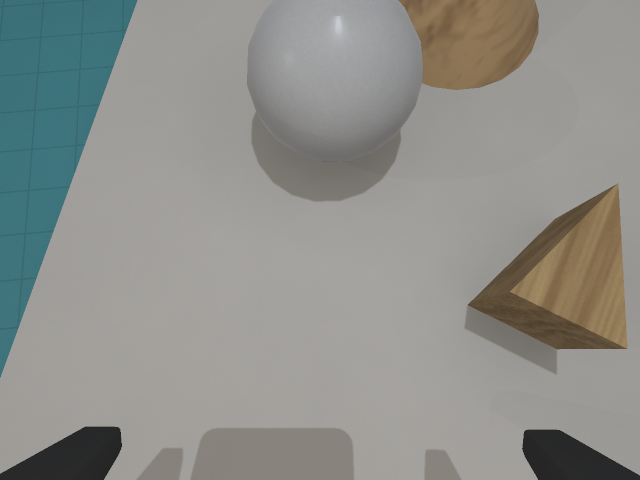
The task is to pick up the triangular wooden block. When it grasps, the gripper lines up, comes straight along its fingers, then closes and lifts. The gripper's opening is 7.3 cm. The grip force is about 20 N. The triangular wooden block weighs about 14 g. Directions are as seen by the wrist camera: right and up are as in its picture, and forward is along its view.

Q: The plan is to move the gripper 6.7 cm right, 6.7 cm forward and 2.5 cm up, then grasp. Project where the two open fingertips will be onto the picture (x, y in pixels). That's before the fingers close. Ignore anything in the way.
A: (410, 271) and (628, 273)

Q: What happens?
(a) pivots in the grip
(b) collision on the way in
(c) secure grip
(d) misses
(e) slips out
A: c
